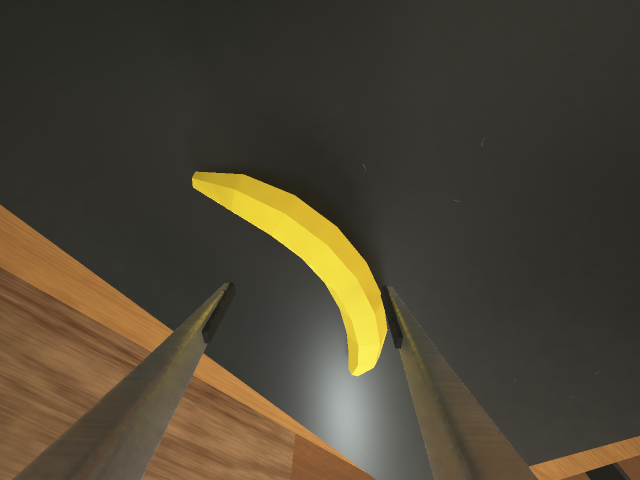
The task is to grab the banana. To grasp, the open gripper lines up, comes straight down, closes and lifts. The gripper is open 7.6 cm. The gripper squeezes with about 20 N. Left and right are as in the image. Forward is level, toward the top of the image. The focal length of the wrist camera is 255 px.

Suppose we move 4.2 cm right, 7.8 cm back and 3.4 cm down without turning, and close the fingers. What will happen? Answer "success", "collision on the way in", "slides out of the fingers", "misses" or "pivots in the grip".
success
